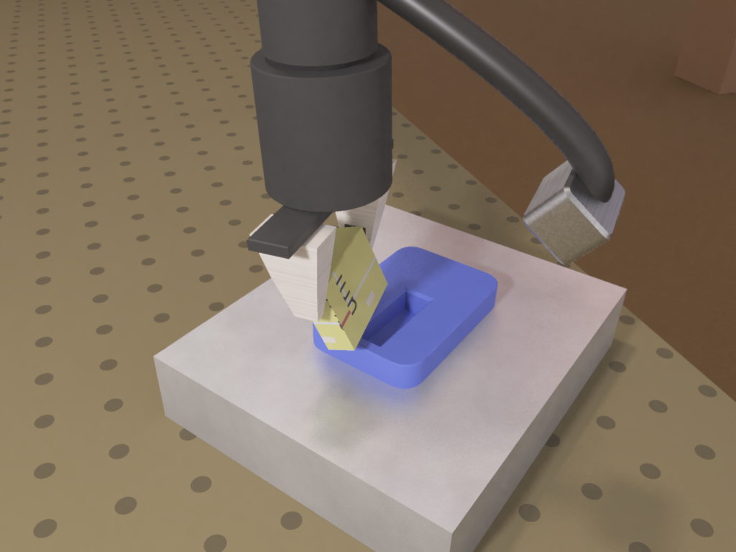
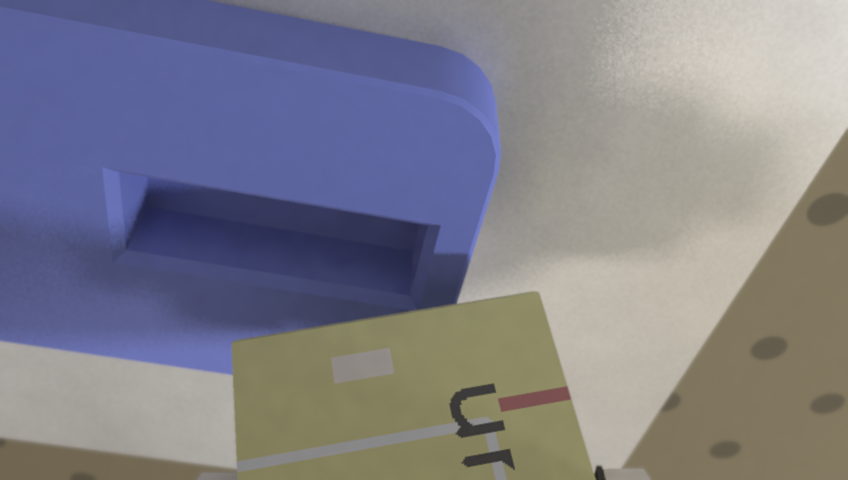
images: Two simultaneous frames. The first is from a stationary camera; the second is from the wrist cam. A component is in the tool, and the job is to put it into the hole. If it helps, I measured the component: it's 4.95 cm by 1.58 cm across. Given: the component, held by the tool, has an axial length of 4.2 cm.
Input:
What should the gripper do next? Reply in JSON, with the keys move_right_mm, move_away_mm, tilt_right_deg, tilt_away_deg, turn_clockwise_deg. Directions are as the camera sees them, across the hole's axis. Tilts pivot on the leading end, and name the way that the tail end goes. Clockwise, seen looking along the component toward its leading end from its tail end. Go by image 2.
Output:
{"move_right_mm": -22.2, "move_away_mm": -7.0, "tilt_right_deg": -15, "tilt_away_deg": -16, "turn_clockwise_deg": 13}

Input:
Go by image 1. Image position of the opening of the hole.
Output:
(393, 315)

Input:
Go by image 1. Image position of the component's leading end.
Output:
(359, 316)

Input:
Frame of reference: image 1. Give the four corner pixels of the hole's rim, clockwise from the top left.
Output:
(354, 332), (405, 289), (429, 299), (380, 344)

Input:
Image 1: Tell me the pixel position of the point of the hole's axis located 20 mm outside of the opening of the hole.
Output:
(394, 285)

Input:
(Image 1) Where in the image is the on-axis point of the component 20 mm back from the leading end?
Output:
(345, 289)

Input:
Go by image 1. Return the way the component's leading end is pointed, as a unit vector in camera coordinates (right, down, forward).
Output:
[0.35, 0.74, 0.57]

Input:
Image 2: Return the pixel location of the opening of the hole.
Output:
(271, 244)

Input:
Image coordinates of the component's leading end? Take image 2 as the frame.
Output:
(389, 333)

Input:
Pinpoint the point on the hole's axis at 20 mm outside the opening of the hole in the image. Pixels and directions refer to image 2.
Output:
(245, 331)

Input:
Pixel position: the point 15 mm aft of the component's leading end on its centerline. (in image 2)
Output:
(404, 419)

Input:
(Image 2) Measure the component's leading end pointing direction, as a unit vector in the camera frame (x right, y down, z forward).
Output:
[-0.18, -0.84, 0.52]

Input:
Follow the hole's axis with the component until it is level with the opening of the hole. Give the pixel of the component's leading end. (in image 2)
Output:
(393, 296)

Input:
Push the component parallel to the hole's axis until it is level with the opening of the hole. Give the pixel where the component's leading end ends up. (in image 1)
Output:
(359, 329)

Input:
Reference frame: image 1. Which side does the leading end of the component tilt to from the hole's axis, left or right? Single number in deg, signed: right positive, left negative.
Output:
21

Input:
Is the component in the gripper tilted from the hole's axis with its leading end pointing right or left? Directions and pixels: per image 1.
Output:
right
